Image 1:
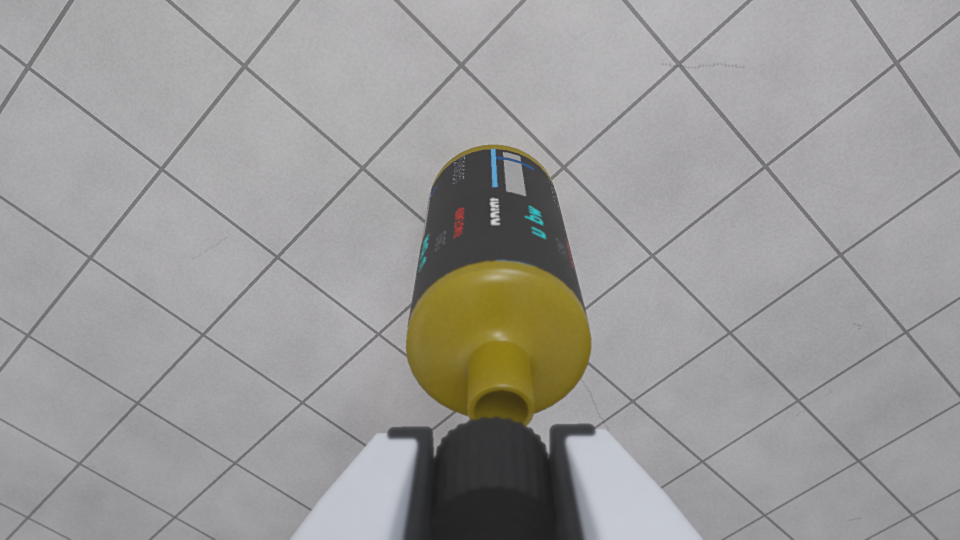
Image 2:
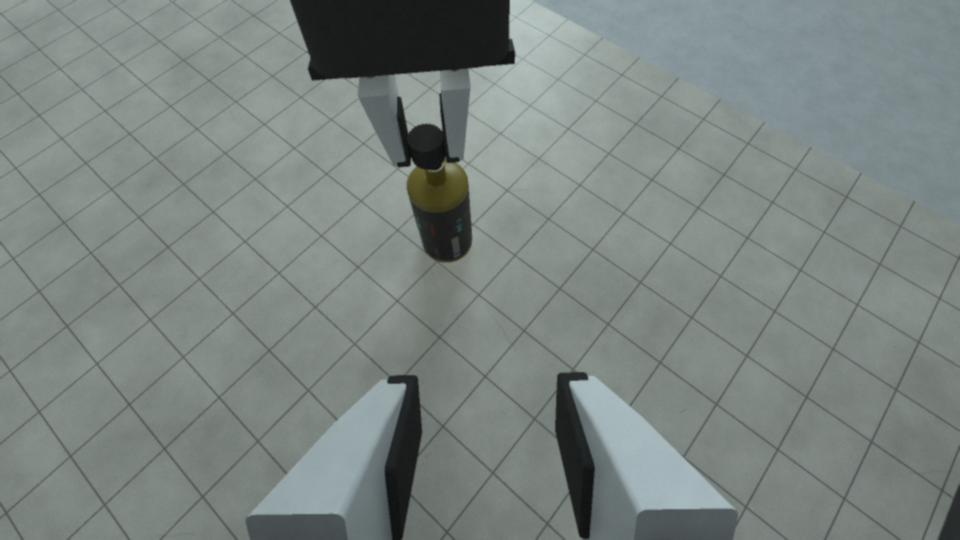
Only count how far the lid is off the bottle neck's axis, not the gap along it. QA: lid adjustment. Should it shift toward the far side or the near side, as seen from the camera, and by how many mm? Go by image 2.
Far side, 2 mm
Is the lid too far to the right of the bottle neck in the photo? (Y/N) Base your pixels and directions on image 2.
N
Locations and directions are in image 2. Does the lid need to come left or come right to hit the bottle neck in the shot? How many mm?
Right, 2 mm
